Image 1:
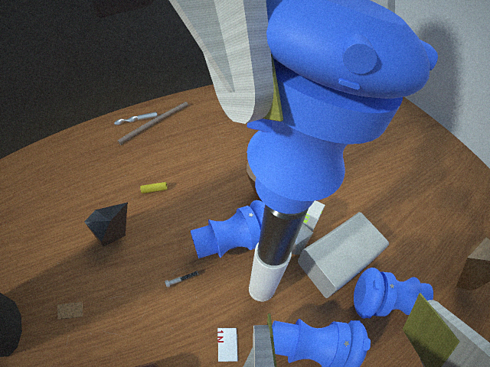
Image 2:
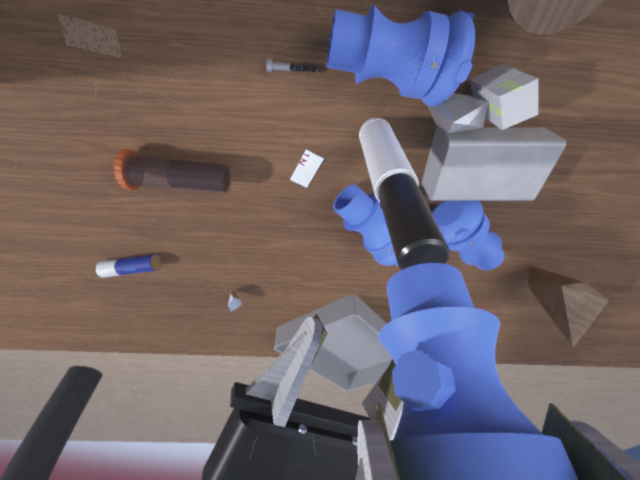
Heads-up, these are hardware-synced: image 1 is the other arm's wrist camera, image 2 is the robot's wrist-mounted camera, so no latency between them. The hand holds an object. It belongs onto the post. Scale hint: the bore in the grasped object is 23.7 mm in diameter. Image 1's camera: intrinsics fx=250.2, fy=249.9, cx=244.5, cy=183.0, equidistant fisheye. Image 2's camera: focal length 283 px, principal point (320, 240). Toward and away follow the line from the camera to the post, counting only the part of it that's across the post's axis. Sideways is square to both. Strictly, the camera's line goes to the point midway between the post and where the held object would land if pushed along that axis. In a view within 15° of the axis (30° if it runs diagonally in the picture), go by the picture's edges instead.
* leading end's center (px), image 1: (286, 186)
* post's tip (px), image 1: (288, 199)
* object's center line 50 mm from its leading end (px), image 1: (321, 93)
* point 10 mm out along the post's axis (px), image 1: (291, 186)
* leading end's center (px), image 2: (423, 283)
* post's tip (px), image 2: (424, 260)
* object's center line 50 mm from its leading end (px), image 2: (463, 440)
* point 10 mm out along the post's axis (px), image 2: (431, 278)
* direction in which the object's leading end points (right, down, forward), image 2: [0.02, -0.75, 0.66]
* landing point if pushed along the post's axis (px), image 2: (415, 261)
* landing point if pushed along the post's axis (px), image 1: (282, 203)
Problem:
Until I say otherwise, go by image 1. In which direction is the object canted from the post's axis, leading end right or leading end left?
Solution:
left
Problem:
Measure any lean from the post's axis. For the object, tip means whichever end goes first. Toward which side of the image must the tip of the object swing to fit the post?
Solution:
Right
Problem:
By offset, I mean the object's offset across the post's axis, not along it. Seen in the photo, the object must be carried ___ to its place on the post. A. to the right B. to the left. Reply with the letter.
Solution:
A
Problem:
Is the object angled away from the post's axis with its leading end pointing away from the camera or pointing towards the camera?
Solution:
away
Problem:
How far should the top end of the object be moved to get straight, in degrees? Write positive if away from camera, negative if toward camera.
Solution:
+5.9°
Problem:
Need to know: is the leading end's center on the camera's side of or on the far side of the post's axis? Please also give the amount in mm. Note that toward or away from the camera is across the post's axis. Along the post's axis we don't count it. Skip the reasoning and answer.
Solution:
camera's side, 3.0 mm
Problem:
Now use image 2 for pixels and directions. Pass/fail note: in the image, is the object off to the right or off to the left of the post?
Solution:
Off to the left
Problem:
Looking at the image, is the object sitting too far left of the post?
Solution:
Yes
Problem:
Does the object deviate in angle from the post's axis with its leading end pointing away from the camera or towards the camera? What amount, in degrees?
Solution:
towards, 6.6 degrees
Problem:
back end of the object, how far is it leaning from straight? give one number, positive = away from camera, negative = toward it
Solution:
+6.6°
